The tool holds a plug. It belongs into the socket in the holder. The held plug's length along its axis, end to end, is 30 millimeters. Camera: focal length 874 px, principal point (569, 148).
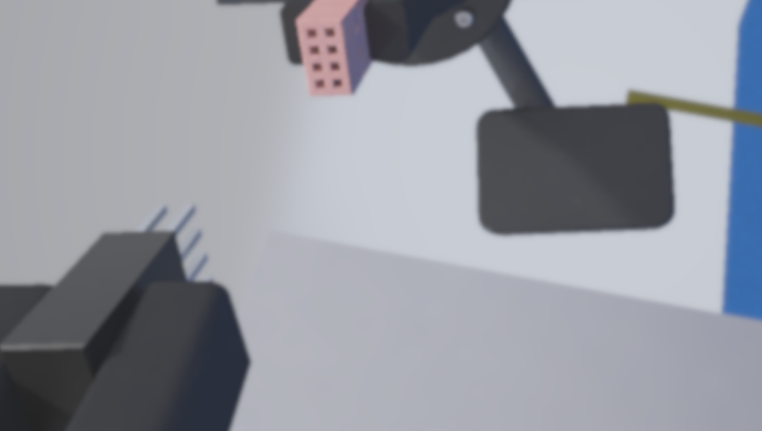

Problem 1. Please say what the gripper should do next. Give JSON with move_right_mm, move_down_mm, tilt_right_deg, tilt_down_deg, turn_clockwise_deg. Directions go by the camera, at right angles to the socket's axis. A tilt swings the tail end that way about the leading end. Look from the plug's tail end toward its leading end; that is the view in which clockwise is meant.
{"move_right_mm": 0.3, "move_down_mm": 0.0, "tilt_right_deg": 0, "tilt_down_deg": 0, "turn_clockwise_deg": 0}

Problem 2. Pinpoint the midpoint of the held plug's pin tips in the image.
(186, 244)

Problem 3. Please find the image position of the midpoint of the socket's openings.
(325, 59)

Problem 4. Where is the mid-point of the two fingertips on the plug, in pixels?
(121, 329)

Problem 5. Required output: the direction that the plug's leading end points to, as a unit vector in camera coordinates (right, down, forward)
[0.00, -0.43, 0.90]

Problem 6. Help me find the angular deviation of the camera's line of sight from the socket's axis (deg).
25 degrees

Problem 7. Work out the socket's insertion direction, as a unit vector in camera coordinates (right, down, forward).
[0.00, -0.43, 0.90]

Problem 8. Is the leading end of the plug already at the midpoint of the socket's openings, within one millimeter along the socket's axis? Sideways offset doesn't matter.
no

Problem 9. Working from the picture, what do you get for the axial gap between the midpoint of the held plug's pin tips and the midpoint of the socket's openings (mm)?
68.8 mm

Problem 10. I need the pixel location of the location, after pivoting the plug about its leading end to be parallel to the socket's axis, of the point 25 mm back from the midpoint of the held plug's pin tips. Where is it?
(87, 377)

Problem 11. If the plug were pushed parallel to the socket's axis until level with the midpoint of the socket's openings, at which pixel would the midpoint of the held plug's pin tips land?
(323, 58)
